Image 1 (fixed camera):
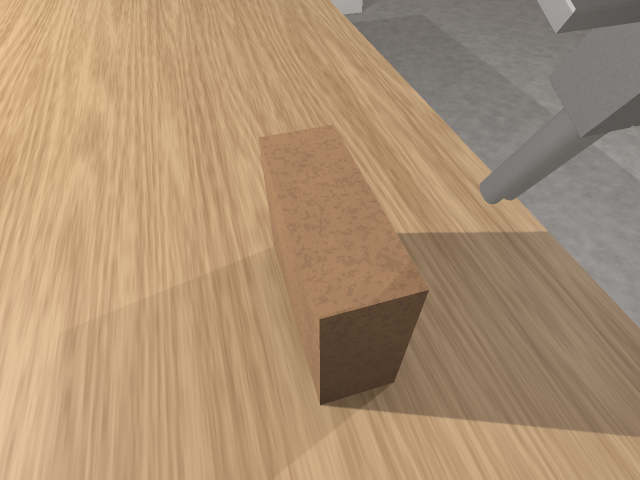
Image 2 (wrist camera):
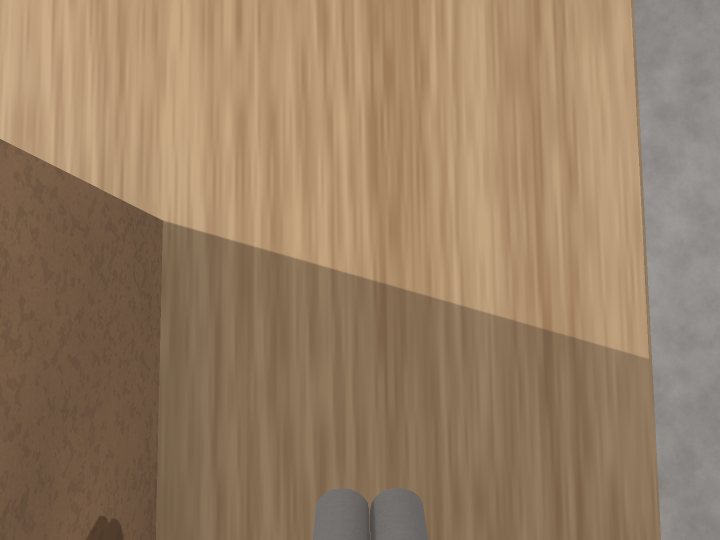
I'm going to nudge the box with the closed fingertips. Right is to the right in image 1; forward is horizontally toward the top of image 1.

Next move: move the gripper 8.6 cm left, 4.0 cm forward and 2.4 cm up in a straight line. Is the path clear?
Yes
